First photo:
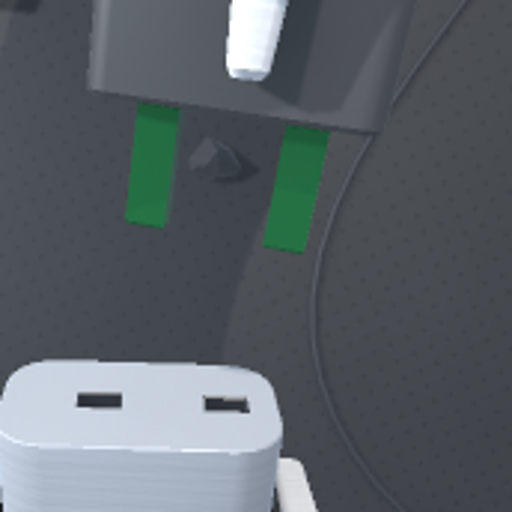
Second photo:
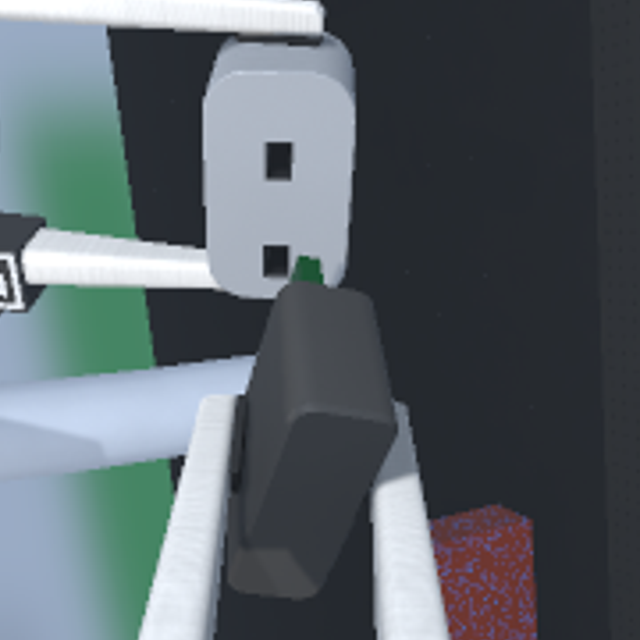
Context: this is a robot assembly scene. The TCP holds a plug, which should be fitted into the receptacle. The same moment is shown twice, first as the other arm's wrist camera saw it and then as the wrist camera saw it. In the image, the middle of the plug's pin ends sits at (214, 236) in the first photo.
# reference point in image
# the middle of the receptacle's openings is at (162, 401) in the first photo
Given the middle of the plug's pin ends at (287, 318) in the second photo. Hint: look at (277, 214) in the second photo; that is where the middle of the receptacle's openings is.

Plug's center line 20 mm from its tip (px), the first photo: (237, 98)
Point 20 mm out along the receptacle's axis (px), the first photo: (168, 293)
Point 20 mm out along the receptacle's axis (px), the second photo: (272, 262)
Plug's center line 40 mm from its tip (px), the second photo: (303, 480)
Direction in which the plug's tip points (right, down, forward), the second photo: [-0.06, -0.70, 0.71]
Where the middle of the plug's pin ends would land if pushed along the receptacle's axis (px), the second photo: (292, 245)
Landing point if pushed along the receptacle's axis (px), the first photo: (201, 394)
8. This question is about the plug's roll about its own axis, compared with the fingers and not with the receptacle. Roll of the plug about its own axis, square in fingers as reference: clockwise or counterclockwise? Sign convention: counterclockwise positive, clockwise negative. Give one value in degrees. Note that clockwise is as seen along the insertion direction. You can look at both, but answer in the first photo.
-15
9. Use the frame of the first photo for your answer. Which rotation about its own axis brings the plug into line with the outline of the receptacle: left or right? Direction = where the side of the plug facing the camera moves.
Right
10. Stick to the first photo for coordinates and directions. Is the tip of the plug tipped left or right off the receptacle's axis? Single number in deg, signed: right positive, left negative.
-5
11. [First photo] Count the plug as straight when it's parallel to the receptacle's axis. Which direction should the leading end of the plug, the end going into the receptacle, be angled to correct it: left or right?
right
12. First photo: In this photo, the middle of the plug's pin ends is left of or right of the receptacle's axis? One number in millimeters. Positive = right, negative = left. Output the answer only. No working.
6.7
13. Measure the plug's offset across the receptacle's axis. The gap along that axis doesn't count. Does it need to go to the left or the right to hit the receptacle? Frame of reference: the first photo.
left
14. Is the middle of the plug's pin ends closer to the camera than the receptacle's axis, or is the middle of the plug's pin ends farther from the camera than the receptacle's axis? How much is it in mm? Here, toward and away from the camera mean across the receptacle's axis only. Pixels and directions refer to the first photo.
Farther, 3.6 mm
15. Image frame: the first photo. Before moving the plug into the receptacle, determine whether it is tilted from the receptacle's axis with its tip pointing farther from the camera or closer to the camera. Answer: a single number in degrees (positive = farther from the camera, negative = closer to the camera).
-6
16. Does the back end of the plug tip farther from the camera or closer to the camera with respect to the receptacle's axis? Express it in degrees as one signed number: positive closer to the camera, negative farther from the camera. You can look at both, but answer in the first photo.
-6
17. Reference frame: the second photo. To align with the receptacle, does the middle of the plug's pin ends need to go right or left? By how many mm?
Left, 3.5 mm
